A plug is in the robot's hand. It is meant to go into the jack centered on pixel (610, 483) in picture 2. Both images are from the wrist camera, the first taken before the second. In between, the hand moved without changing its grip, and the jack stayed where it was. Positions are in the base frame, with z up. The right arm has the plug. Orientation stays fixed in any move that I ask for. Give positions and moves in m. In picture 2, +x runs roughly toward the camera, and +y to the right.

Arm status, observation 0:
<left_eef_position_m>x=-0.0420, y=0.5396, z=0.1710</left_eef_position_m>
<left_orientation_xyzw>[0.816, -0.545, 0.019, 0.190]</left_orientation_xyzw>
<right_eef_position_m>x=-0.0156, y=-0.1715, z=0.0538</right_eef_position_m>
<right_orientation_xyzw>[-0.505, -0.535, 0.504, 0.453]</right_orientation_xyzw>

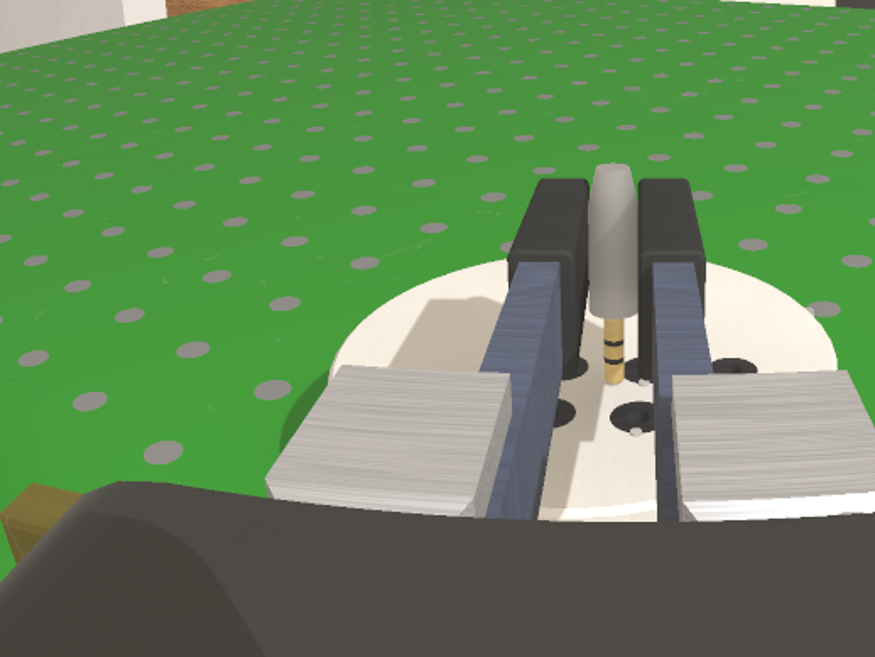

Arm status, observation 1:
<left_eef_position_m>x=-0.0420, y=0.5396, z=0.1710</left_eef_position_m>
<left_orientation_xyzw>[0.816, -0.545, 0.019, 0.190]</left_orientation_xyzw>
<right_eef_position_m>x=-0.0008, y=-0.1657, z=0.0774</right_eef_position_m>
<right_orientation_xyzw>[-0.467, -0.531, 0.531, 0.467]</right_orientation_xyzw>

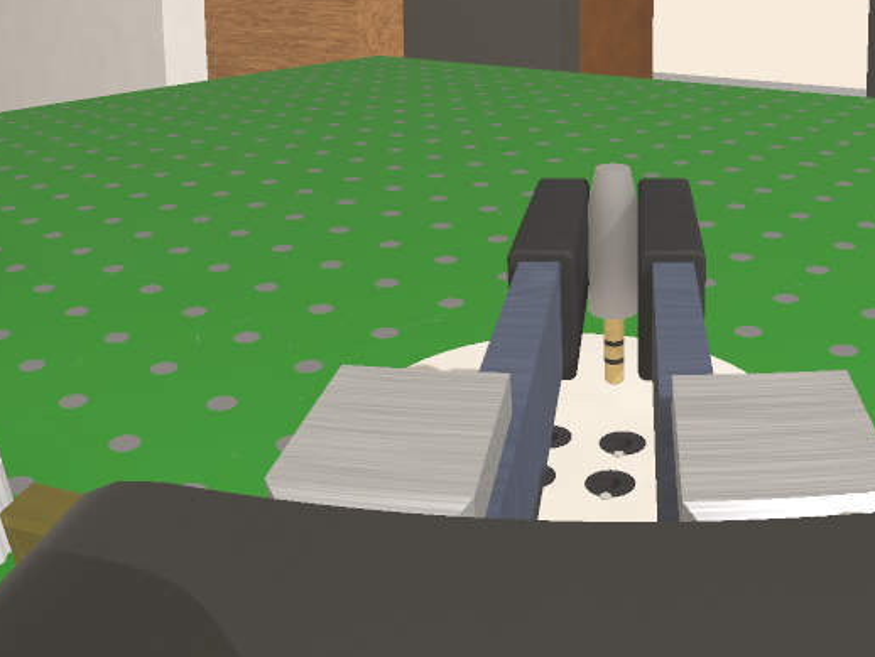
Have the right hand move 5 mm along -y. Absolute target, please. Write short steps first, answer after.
Now at x=-0.0008, y=-0.1657, z=0.0774
Move by x=0.0000, y=-0.0050, z=0.0000
x: -0.0008 + 0.0000 = -0.0008
y: -0.1657 - 0.0050 = -0.1707
z: 0.0774 + 0.0000 = 0.0774
Final answer: x=-0.0008, y=-0.1707, z=0.0774
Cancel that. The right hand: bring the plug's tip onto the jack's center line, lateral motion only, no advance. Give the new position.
x=-0.0025, y=-0.1670, z=0.0774
